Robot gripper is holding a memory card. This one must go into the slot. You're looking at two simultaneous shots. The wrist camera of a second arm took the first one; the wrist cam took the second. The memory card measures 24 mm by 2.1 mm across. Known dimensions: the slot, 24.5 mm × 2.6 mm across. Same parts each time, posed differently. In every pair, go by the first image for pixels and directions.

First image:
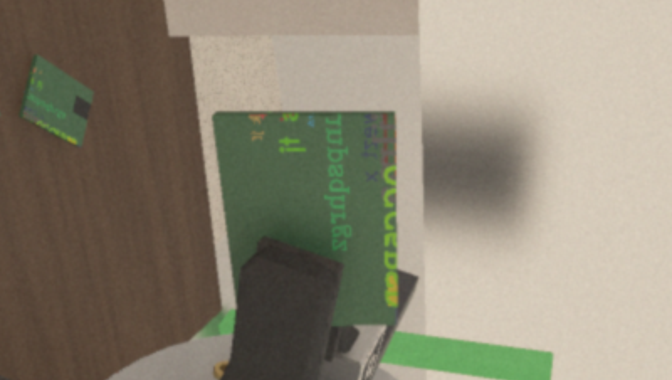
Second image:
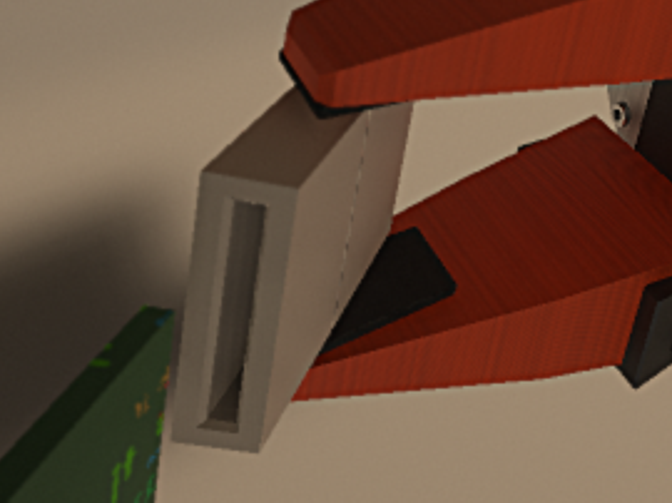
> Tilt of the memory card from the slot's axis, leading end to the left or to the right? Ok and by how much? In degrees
0 degrees
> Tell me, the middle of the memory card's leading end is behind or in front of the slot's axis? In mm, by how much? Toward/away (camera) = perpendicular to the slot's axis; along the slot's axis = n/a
0.2 mm in front
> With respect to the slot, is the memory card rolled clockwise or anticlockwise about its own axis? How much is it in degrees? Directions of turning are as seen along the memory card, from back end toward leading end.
0 degrees
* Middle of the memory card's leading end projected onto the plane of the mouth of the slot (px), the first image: (299, 31)

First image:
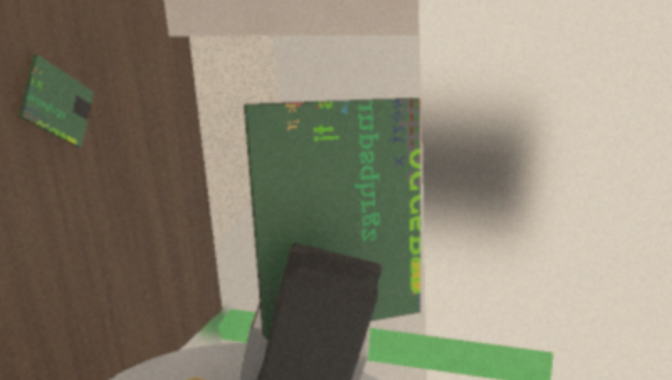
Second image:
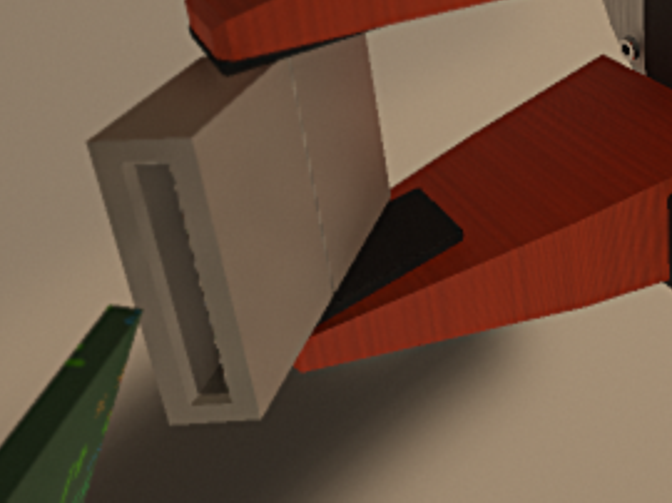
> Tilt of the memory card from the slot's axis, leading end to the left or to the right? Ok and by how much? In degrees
1 degree right
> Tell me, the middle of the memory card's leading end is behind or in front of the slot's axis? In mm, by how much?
1.0 mm behind
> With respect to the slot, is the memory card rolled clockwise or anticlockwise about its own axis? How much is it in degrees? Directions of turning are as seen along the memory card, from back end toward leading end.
24 degrees clockwise
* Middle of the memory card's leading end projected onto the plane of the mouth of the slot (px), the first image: (332, 30)

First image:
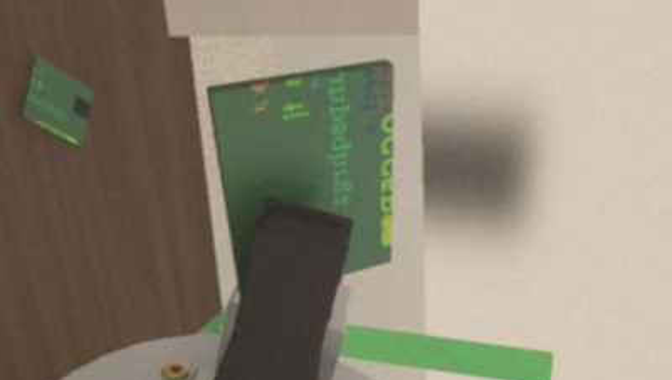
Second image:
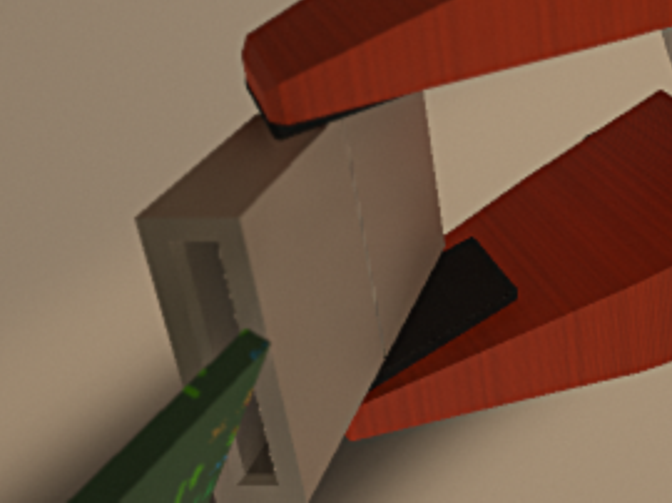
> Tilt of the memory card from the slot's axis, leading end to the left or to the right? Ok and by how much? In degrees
0 degrees
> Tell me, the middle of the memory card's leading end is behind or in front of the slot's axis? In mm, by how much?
2.8 mm in front
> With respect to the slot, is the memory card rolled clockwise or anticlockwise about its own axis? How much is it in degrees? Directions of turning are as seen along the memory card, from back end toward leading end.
27 degrees clockwise
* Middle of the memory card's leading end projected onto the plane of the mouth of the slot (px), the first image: (301, 34)

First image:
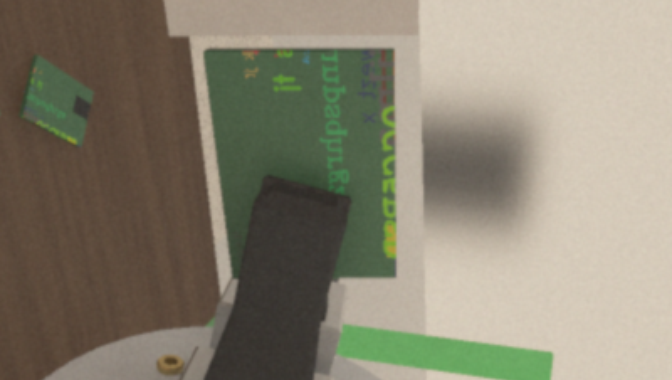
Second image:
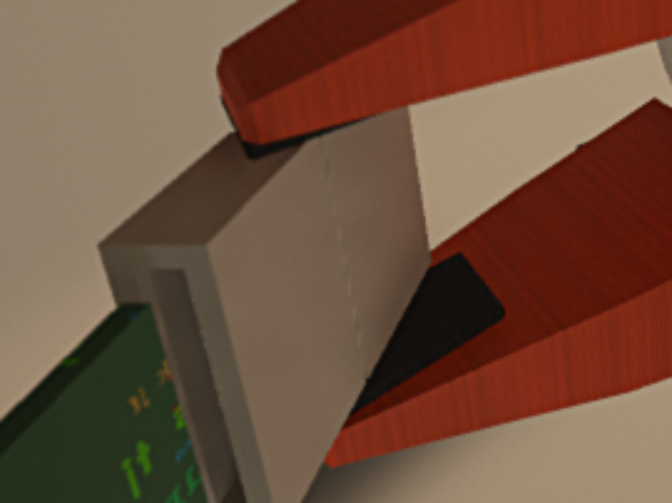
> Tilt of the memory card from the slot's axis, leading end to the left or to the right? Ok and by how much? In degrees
0 degrees
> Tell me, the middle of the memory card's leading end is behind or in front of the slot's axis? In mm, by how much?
0.0 mm
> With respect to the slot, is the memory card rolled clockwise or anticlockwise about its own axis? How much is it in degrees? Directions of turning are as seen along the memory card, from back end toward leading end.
0 degrees
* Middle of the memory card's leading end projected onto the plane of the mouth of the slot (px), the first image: (298, 31)

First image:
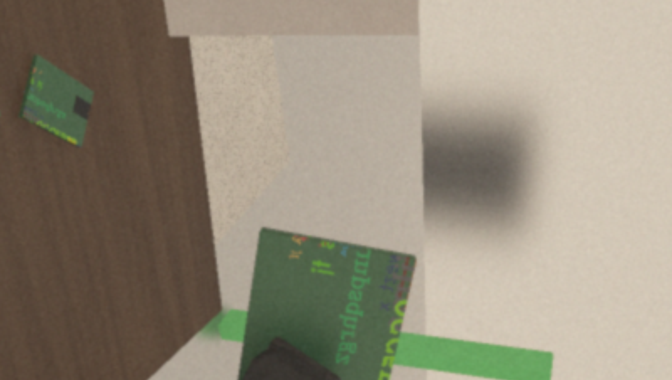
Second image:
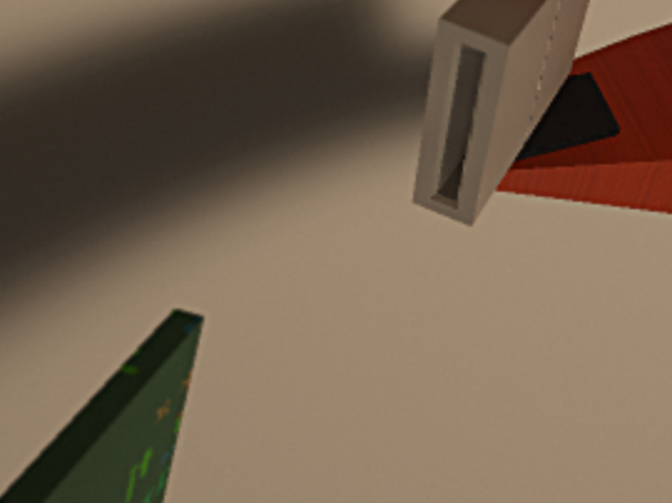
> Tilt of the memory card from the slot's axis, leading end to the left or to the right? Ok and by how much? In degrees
13 degrees right
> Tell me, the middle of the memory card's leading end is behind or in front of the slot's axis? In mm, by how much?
4.5 mm behind
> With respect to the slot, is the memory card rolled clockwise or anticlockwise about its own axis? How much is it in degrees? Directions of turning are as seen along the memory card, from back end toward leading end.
2 degrees clockwise
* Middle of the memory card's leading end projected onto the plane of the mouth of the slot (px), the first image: (329, 27)

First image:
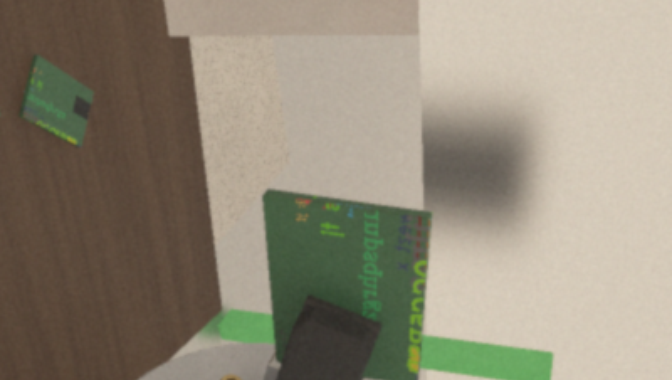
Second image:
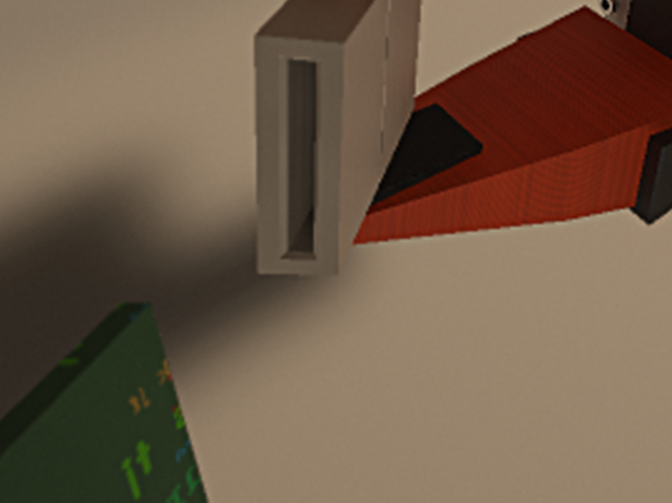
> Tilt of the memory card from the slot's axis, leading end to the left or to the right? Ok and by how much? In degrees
2 degrees right
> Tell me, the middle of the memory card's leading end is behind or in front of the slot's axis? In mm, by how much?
1.1 mm in front
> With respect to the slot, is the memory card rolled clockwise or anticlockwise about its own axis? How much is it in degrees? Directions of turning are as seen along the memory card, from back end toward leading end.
12 degrees anticlockwise
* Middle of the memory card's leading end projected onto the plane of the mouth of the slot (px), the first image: (339, 32)
